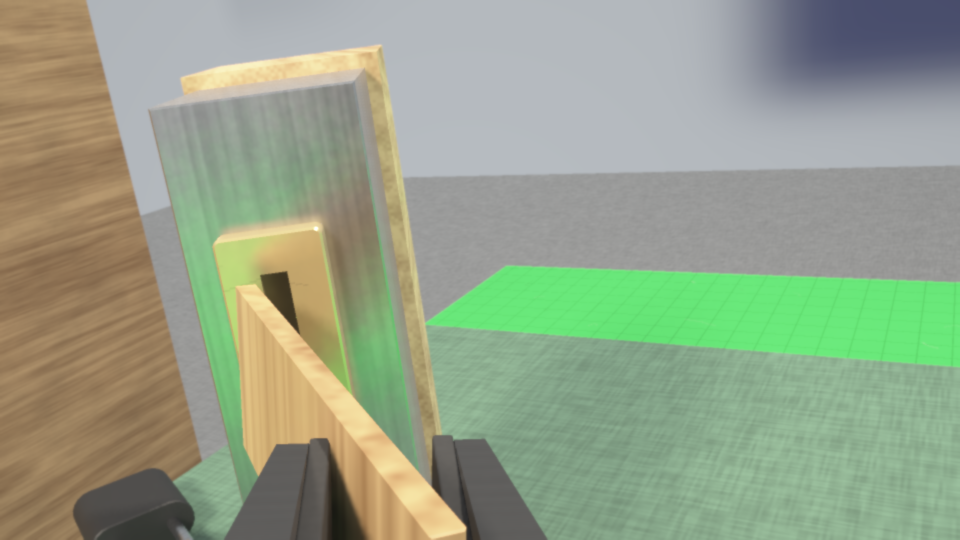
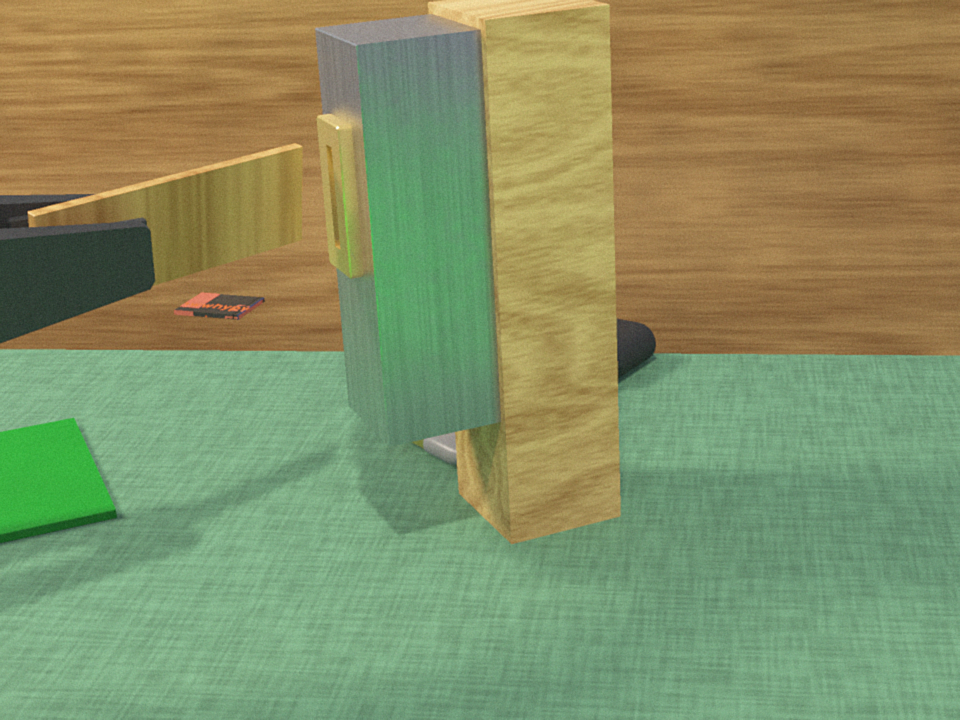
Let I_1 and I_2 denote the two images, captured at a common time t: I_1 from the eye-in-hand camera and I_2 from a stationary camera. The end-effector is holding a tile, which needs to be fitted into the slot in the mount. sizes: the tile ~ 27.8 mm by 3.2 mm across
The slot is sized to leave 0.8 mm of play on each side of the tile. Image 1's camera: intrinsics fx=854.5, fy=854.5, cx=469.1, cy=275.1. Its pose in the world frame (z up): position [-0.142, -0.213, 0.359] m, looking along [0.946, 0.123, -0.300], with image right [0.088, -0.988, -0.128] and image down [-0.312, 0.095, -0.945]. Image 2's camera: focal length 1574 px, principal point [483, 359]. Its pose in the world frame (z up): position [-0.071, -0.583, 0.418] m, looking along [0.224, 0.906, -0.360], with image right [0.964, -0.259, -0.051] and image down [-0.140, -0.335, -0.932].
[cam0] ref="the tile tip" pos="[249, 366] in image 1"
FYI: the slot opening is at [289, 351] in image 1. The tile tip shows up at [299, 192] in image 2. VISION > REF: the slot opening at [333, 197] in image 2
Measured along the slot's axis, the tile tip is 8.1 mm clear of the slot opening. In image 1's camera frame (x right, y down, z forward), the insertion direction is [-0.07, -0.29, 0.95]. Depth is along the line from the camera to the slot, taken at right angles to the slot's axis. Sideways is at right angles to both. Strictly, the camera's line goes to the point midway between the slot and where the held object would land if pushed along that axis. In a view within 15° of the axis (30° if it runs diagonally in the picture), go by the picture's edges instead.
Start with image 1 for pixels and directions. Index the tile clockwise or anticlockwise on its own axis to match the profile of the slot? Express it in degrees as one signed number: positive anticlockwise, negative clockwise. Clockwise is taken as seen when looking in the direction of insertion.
9

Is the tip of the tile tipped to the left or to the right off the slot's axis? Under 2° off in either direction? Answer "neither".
left

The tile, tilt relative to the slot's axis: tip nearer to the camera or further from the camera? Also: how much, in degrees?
further, 11°

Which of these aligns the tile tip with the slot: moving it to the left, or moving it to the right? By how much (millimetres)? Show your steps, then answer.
Tip at [249, 366], slot at [289, 351]
Gap along the axis ≈ 8.1 mm
Pushed straight in, it lands at [257, 348]
Its miss has a component of 31.6 px to the left
Scale that way ≈ 5.79 px/mm
Offset = 31.6 / 5.79 = 5.5 mm
Final answer: right, 5.5 mm
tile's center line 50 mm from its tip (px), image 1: [333, 503]
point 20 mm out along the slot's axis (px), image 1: [272, 400]
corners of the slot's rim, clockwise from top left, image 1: [259, 274], [287, 270], [318, 424], [292, 428]
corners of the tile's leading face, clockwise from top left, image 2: [295, 143], [303, 146], [302, 239], [295, 236]
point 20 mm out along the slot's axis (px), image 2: [263, 208]
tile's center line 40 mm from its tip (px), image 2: [179, 225]
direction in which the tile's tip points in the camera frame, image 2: [0.70, -0.29, 0.65]
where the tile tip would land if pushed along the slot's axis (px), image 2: [326, 187]
